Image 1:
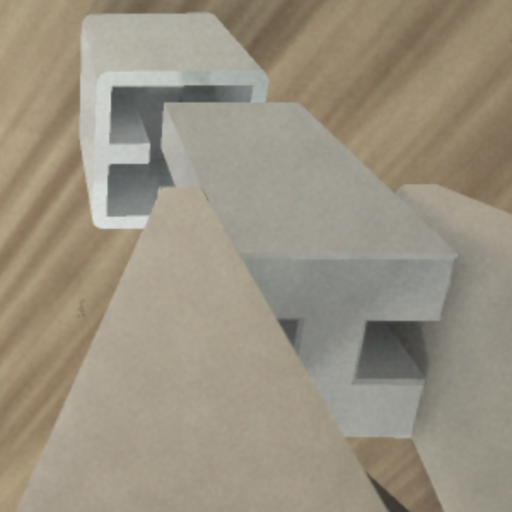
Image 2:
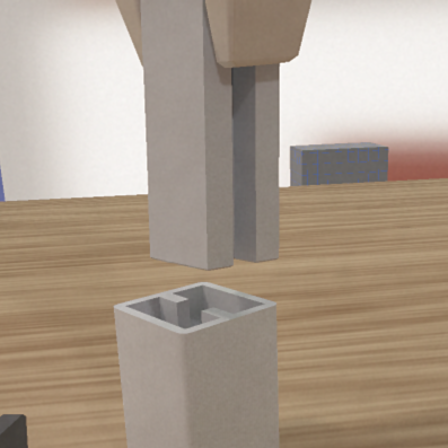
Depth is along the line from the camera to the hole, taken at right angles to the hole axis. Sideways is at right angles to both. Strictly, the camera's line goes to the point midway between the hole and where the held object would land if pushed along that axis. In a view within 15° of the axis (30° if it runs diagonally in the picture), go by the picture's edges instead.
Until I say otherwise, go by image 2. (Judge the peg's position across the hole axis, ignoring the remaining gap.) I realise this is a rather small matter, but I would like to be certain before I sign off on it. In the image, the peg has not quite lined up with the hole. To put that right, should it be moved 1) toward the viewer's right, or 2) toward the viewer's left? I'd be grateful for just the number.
2

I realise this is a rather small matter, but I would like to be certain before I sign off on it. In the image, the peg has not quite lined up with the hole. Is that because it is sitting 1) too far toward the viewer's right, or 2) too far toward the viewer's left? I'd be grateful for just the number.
1

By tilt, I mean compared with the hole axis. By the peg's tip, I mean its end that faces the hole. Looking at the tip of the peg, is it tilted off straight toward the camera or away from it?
Toward

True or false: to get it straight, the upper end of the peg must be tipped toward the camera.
True

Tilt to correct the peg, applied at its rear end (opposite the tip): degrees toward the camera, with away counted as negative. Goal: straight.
4°

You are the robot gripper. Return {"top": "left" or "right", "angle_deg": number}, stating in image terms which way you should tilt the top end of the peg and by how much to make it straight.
{"top": "left", "angle_deg": 2}

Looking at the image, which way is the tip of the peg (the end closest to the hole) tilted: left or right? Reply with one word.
left

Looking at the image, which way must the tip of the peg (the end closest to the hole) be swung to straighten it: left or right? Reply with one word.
right

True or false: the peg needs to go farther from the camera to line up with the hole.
True

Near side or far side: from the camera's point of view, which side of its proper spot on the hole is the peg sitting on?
Near side
